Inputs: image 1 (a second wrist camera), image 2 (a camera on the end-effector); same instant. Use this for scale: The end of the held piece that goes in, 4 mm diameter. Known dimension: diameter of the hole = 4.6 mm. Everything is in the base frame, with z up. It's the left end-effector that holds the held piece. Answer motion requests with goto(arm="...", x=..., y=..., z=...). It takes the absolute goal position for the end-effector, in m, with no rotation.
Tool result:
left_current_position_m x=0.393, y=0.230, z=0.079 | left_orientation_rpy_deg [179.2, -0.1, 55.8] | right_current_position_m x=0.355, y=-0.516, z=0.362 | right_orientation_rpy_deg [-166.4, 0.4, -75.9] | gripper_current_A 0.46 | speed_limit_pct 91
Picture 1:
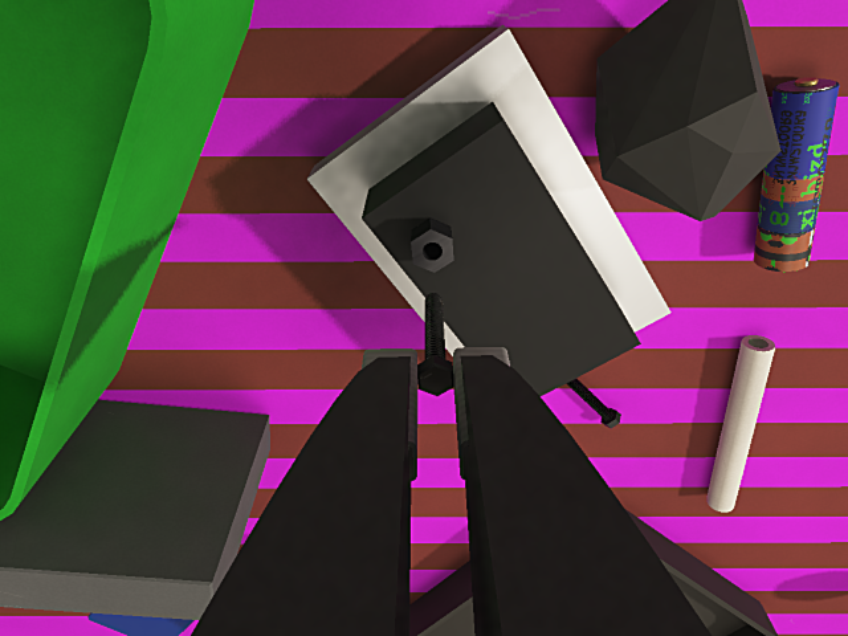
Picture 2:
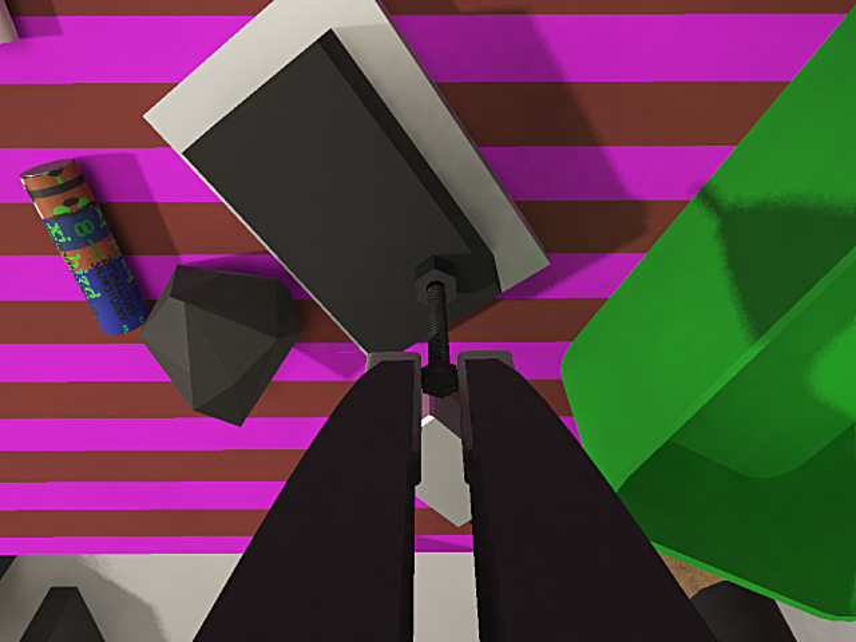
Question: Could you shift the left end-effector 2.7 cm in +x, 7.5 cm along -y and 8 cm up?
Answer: goto(arm="left", x=0.420, y=0.155, z=0.159)
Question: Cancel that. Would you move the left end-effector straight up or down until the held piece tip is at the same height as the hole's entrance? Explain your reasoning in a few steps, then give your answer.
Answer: Now at x=0.393, y=0.230, z=0.079
Move by x=0.000, y=0.000, z=-0.012
x: 0.393 + 0.000 = 0.393
y: 0.230 + 0.000 = 0.230
z: 0.079 - 0.012 = 0.067
Answer: goto(arm="left", x=0.393, y=0.230, z=0.067)
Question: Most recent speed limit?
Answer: 91%
